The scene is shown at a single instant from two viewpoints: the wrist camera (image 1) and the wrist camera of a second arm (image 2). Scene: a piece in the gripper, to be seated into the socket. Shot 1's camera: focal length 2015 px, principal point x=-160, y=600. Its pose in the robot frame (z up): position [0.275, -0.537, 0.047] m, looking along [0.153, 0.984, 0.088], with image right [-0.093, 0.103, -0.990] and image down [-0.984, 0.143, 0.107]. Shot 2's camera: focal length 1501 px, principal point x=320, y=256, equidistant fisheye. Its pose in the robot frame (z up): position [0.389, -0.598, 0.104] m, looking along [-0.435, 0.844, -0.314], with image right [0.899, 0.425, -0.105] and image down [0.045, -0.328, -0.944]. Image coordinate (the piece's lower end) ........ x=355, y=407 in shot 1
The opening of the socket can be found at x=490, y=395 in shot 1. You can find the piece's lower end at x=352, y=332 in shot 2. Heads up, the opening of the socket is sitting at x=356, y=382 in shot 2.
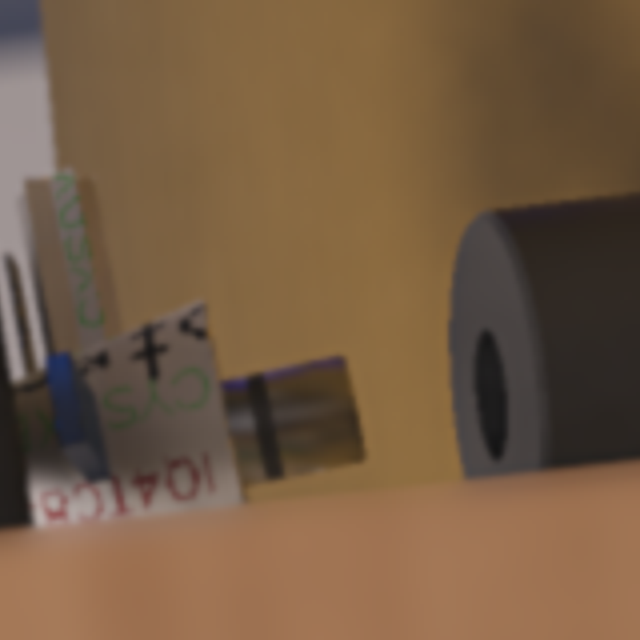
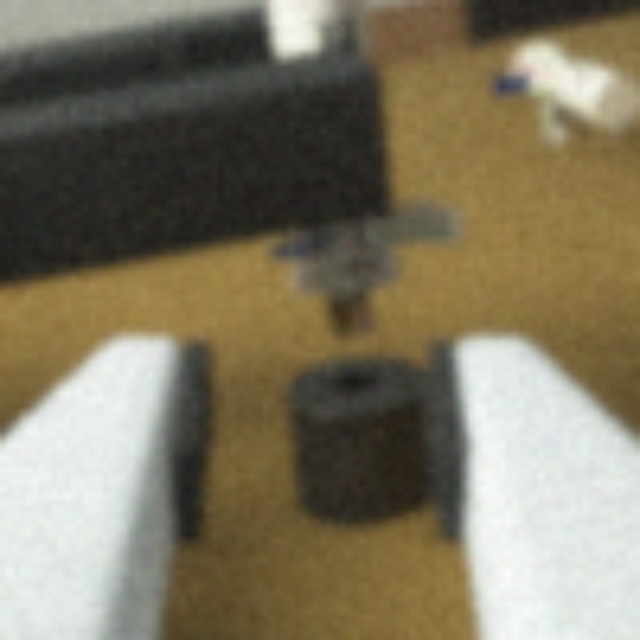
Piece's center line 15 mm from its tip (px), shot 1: x=101, y=462
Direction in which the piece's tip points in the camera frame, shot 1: [0.95, -0.20, -0.22]
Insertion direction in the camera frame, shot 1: [0.99, -0.11, -0.09]
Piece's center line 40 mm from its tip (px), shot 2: x=324, y=52
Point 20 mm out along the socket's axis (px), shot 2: x=343, y=251
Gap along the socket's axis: 8 mm
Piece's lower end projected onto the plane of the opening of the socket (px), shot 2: x=357, y=382
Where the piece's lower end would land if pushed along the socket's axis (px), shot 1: x=490, y=392
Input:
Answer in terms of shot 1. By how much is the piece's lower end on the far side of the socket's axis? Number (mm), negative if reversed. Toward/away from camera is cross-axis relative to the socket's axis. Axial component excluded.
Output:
0
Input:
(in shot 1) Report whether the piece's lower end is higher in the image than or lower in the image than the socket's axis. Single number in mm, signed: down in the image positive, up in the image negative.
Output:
0
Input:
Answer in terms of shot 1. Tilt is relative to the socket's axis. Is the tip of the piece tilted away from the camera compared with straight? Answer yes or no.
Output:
no
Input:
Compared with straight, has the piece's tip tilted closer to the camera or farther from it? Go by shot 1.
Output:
Closer to the camera.
